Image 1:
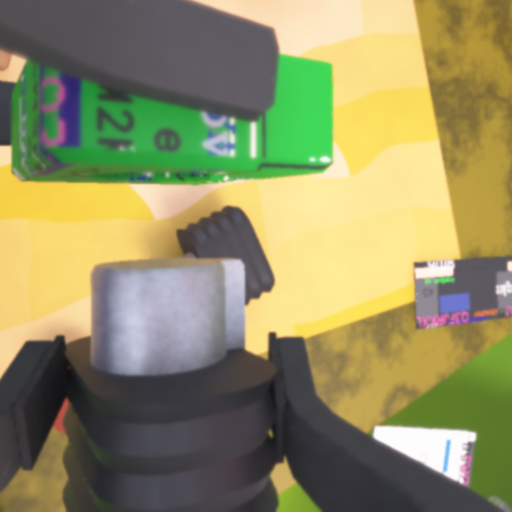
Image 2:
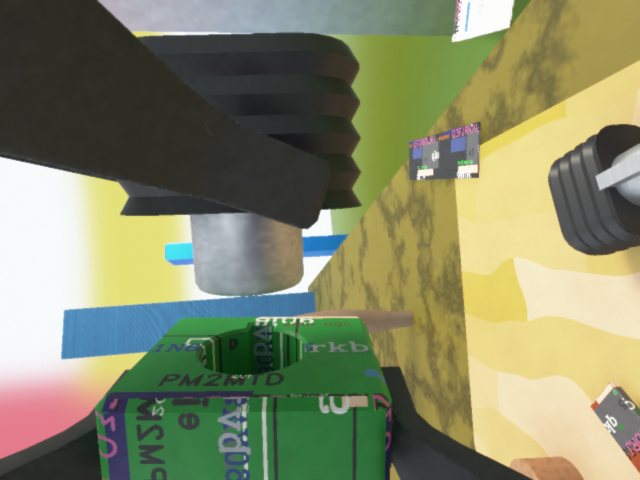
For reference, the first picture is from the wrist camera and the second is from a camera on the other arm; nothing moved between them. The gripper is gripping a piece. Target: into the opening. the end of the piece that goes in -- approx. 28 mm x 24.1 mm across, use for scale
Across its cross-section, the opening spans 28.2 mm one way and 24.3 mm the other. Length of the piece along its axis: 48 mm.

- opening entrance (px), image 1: (159, 177)
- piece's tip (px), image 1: (159, 263)
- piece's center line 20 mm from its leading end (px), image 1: (160, 373)
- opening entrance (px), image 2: (253, 347)
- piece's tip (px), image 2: (251, 281)
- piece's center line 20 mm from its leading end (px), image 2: (245, 192)
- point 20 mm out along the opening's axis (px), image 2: (250, 263)
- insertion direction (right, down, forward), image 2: [0.01, 0.99, 0.15]
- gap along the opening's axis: 15.8 mm
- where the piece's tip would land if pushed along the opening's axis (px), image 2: (253, 347)
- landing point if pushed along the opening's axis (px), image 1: (159, 177)

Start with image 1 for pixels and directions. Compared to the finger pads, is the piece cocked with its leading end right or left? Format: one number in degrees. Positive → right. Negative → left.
-0.8

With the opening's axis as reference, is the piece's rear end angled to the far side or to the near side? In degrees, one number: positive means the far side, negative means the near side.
-1.3

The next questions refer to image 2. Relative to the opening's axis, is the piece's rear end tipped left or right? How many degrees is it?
1.4° left
